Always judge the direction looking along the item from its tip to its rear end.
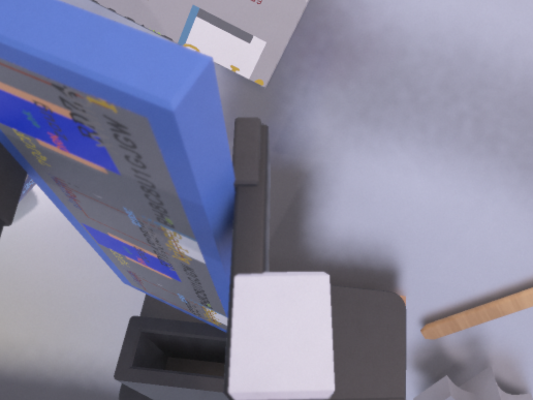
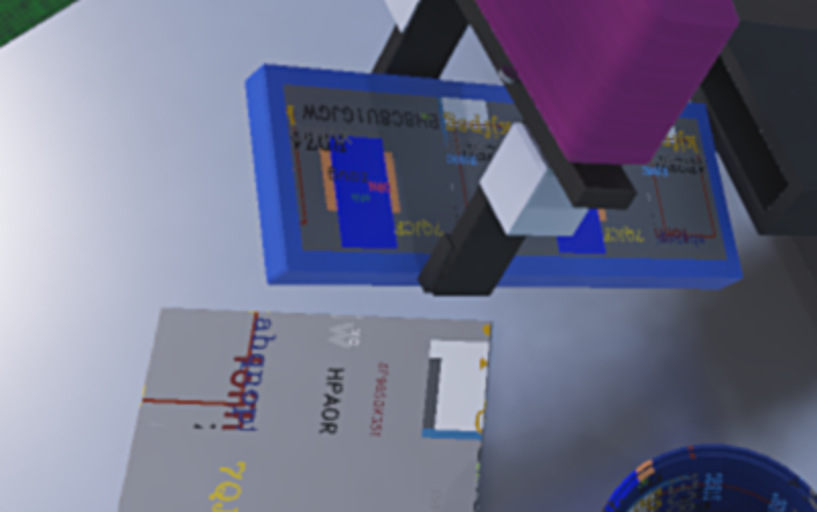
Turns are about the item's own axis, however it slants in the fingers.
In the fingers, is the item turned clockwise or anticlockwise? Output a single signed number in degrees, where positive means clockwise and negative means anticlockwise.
-25

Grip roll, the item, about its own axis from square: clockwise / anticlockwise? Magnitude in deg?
anticlockwise, 25°

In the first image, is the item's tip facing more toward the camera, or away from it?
away
